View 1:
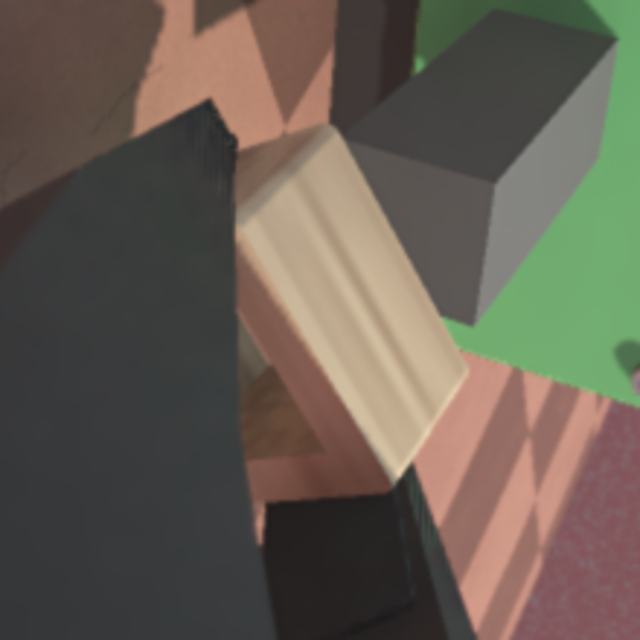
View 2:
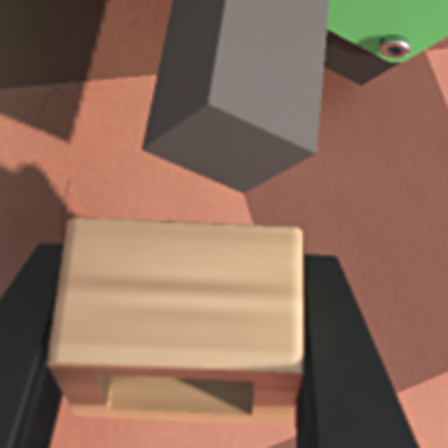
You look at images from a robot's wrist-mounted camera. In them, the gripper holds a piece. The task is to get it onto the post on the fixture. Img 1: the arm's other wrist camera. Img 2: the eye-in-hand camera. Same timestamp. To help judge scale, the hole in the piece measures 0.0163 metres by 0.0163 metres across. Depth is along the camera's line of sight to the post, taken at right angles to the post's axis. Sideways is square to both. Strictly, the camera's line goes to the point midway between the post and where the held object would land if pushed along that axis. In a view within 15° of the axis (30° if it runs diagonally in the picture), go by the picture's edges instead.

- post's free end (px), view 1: (407, 234)
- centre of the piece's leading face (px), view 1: (291, 278)
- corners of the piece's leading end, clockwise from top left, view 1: (123, 185), (333, 117), (474, 374), (257, 407)
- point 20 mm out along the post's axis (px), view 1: (302, 343)
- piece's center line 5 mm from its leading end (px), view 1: (262, 311)
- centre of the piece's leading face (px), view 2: (187, 261)
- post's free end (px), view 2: (227, 151)
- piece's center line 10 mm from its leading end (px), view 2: (181, 350)
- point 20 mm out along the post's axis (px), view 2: (202, 316)
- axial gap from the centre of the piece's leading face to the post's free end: 12.3 mm
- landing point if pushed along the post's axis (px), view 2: (203, 166)
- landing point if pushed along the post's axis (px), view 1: (355, 217)
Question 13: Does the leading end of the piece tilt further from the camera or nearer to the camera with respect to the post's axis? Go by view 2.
nearer
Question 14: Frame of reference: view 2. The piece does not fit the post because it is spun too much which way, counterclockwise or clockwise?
counterclockwise
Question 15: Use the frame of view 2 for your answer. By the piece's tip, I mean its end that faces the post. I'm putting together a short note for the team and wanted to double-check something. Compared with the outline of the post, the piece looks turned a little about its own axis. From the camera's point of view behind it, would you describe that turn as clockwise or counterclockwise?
Counterclockwise
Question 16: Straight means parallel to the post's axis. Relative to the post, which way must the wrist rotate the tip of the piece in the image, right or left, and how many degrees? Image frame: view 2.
Right, 5 degrees
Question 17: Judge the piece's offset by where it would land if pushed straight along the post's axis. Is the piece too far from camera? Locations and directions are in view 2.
Yes
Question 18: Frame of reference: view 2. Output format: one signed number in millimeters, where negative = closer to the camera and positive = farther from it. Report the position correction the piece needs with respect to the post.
-4.6
